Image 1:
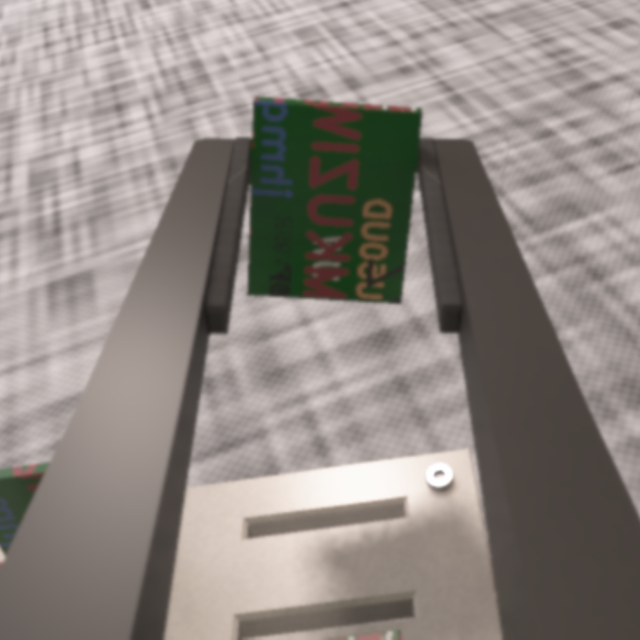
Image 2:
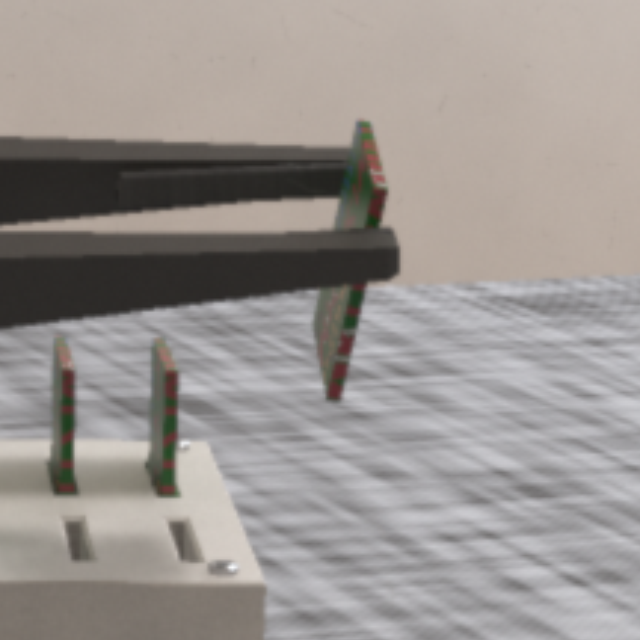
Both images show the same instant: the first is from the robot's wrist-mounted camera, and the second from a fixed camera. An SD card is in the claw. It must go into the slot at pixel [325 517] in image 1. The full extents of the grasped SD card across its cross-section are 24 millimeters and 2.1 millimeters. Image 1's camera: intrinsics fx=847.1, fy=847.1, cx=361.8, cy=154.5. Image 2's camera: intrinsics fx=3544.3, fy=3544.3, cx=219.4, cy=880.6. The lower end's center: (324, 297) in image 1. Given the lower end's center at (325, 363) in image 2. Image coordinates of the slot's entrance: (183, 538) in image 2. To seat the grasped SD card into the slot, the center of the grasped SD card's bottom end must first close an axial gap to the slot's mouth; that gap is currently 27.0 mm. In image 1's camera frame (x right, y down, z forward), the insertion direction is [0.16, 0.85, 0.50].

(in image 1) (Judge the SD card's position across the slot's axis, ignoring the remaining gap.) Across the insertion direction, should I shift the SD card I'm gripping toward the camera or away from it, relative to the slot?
I should shift it toward the camera.
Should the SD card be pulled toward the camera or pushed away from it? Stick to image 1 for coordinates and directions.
pulled
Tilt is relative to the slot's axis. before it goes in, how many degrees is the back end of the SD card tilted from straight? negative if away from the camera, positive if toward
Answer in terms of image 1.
-5°
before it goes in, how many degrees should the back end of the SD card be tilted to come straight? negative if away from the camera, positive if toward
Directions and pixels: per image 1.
+5°
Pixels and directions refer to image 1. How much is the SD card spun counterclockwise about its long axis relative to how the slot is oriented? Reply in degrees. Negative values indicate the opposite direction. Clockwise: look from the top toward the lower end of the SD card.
-1
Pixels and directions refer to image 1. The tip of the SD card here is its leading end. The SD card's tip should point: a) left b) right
b
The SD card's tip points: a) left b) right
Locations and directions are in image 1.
a
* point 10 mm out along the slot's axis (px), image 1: (312, 474)
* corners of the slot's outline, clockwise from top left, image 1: (247, 521), (403, 499), (405, 514), (245, 536)
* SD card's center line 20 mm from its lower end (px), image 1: (332, 180)
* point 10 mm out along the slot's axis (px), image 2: (185, 471)
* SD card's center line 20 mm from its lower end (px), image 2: (354, 234)
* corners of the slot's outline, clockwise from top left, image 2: (167, 517), (185, 517), (200, 561), (181, 560)
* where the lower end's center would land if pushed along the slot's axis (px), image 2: (317, 548)
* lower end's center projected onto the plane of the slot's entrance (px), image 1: (353, 417)
